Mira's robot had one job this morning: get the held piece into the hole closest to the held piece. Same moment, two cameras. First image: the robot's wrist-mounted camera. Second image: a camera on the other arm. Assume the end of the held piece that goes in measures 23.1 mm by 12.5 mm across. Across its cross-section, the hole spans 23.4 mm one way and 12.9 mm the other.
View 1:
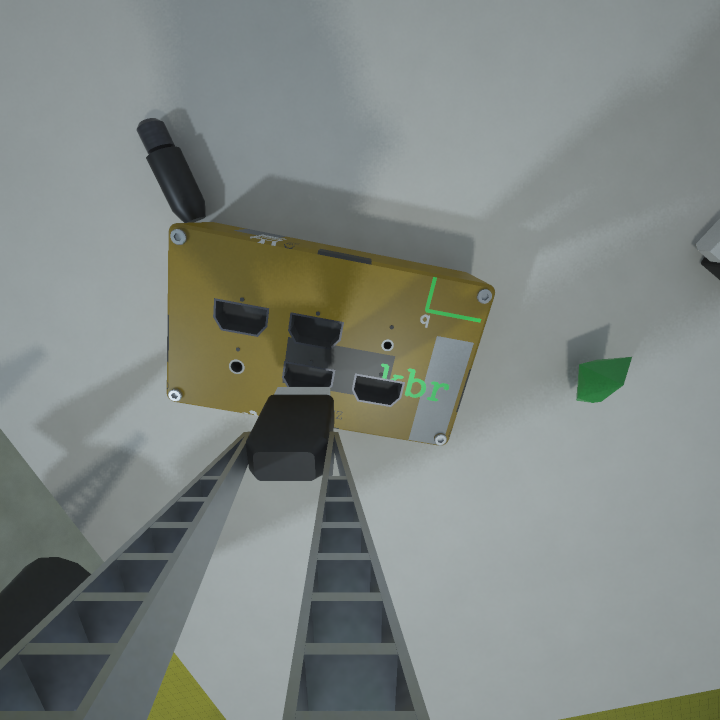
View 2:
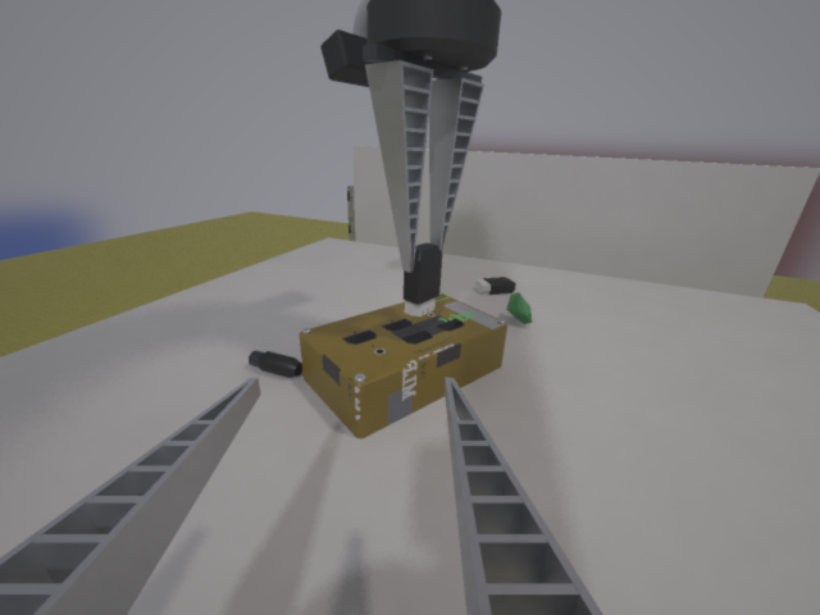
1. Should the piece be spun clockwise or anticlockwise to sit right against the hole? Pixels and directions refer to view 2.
clockwise

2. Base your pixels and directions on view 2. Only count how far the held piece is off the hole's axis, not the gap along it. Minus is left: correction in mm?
-1.1 mm

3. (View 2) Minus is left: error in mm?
1.1 mm

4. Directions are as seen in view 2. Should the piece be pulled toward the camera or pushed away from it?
pulled

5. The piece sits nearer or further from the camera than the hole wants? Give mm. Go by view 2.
Further, 1.1 mm.

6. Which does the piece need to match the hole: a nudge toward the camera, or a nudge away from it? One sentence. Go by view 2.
It needs a nudge toward the camera.
